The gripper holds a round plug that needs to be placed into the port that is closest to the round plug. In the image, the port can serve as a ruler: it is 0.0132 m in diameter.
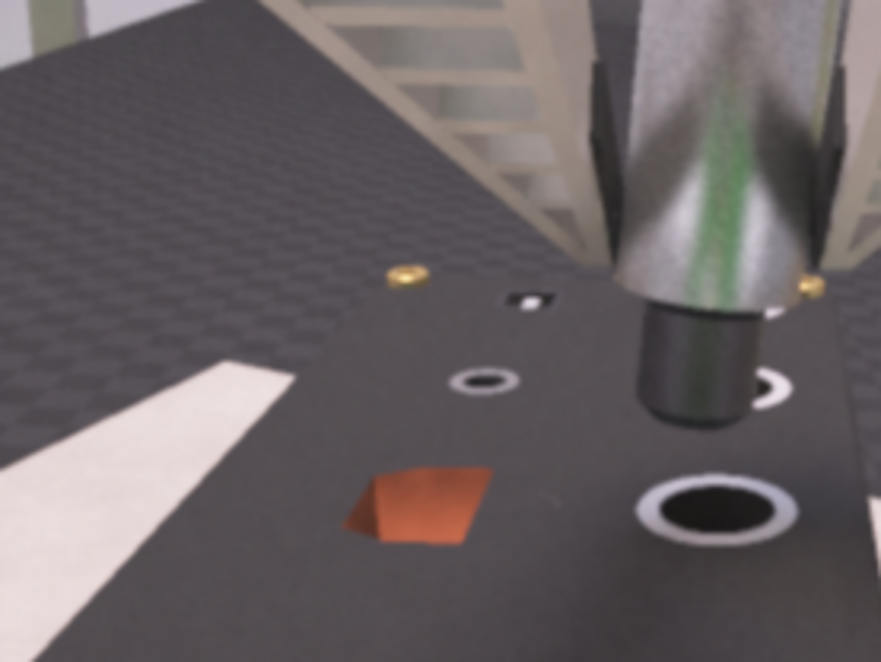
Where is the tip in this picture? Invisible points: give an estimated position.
x=692, y=417

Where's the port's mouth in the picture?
x=717, y=509

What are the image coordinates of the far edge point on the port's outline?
x=717, y=484

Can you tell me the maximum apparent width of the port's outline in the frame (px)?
119 px

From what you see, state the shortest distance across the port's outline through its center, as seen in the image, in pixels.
51 px

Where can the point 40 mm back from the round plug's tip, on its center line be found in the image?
x=739, y=27

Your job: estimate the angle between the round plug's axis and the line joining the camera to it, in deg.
73 degrees

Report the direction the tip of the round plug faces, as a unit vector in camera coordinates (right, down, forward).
[-0.12, 0.95, 0.30]

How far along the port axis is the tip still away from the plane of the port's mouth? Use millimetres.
11.4 mm

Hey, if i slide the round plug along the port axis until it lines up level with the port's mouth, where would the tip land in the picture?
x=692, y=514

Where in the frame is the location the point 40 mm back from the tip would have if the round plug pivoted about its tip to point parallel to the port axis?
x=694, y=25

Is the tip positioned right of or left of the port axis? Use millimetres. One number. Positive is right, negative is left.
-2.7

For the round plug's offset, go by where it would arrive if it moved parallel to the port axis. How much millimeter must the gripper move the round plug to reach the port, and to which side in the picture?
2.7 mm to the right

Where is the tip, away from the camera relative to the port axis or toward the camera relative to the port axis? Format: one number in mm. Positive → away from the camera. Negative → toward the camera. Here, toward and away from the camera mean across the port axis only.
-1.4

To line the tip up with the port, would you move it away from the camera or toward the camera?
Away

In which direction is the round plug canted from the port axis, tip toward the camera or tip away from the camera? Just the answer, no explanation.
Toward

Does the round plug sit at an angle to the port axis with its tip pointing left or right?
Left

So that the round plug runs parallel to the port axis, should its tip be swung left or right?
Right
